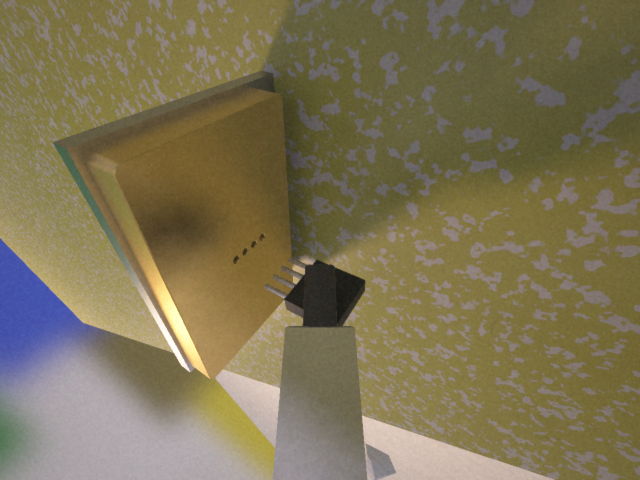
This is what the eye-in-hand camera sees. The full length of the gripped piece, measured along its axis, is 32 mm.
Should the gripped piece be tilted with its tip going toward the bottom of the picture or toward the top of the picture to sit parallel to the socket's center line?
Up
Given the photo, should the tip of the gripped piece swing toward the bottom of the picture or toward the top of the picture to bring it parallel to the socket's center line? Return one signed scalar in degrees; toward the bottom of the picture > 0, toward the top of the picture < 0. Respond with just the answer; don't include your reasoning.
-2
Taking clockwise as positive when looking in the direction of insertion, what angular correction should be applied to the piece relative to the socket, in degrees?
4°
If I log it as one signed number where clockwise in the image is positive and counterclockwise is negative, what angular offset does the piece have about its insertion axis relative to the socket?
-4°
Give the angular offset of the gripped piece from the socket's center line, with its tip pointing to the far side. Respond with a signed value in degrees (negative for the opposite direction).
2
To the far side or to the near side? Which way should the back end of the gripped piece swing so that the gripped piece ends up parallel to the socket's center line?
Far side
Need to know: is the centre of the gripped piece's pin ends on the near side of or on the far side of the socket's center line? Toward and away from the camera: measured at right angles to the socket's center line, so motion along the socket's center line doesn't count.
Far side
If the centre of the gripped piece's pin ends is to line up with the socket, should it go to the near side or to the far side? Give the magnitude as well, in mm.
Near side, 2.4 mm
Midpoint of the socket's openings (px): (249, 248)
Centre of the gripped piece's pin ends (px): (277, 272)
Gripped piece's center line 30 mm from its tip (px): (346, 304)
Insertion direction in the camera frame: [-0.85, -0.37, 0.38]
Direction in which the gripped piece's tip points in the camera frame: [-0.85, -0.33, 0.42]
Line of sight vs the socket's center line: 57 degrees
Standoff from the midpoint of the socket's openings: 14.9 mm
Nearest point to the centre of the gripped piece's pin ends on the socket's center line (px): (279, 262)
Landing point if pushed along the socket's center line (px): (248, 257)
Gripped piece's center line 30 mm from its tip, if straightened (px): (345, 307)
